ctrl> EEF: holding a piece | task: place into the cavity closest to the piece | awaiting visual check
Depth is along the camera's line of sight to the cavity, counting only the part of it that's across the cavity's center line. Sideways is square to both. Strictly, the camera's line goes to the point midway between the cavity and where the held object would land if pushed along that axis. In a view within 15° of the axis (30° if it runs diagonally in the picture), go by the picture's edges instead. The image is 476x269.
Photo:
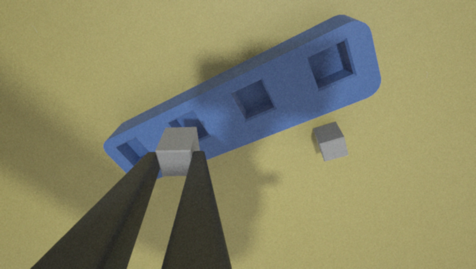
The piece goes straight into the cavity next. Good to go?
Not yet. Tilt the piece's rear end 4° to the left, pivoting on its leading end. Turn it 26° anticlockwise, as seen from its rear end. Shift the piece 9 mm away from the viewer. Then guide it straight in.
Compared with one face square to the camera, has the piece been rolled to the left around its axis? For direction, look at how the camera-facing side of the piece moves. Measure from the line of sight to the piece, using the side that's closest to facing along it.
yes
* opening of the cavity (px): [188, 129]
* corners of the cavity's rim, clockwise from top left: [167, 123], [192, 112], [208, 135], [184, 145]
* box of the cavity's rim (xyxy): [167, 112, 208, 145]
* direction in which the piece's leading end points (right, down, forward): [-0.01, -0.56, 0.83]
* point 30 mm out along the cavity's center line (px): [174, 160]
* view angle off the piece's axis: 37°
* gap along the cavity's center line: 22 mm
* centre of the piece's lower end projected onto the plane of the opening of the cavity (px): [192, 118]
